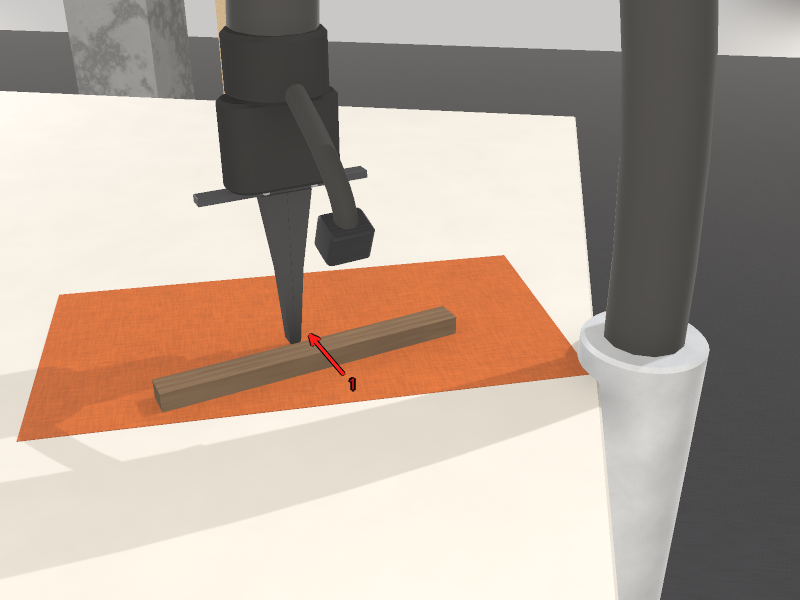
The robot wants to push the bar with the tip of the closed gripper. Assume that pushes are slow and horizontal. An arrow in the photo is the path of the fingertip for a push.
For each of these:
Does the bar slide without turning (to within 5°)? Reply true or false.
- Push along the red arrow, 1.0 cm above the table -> false
